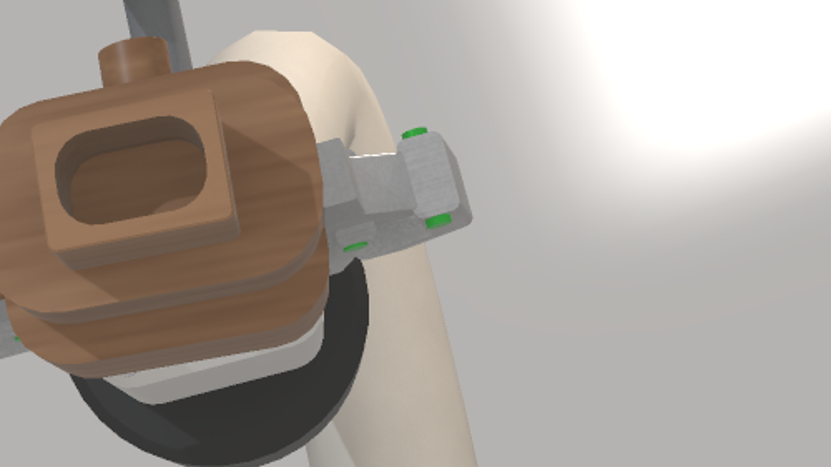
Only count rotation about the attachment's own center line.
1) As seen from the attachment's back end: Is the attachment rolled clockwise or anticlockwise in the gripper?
Anticlockwise
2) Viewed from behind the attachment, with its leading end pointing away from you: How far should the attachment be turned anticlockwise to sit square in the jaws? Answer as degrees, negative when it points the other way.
-5
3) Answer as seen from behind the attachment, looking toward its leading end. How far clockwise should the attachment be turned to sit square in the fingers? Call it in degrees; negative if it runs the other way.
5
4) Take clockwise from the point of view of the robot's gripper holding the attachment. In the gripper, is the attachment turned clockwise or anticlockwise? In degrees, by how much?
5° anticlockwise
